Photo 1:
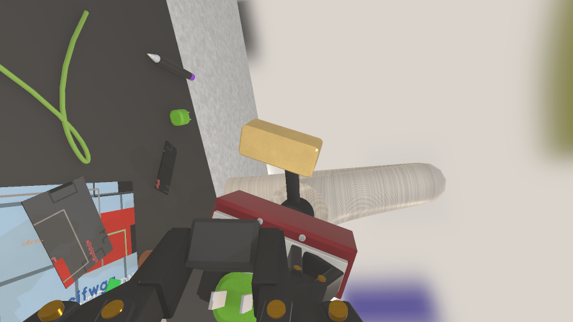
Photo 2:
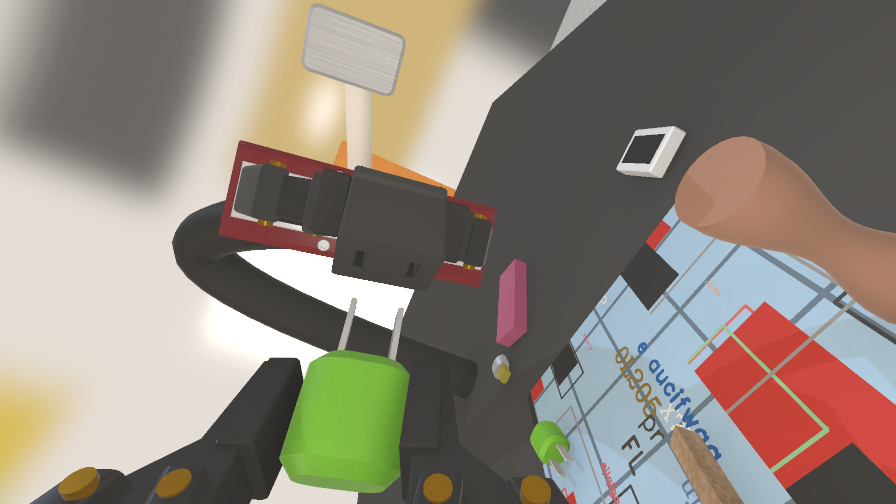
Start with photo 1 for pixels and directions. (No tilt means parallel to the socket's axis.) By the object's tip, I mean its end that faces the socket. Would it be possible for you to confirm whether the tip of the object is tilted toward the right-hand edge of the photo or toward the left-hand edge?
It is tilted toward the left-hand edge.

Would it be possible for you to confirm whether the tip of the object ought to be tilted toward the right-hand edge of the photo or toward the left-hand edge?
It ought to be tilted toward the right-hand edge.

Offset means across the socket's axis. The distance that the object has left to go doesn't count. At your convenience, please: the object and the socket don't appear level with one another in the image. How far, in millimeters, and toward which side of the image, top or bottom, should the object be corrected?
Toward the top, 19.3 mm

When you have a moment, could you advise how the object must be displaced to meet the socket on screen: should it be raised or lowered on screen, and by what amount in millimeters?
Raised, 19.3 mm

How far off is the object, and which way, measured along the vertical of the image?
19.3 mm toward the bottom

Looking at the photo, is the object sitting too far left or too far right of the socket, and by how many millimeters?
Too far left, 2.1 mm

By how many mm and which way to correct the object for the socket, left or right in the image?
2.1 mm right
